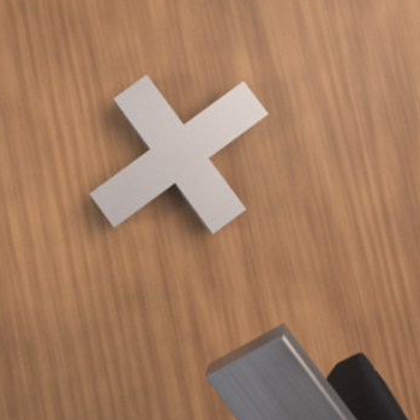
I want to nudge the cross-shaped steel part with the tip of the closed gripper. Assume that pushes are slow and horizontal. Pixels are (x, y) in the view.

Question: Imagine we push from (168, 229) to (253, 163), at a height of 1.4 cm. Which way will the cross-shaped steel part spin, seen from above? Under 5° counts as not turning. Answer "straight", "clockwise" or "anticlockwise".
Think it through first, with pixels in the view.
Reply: In the view, it goes mostly right.
The center of mass is at (177, 154).
The push's line passes below the center of mass.
Pushing right, below the center of mass, turns it counterclockwise.
Answer: anticlockwise
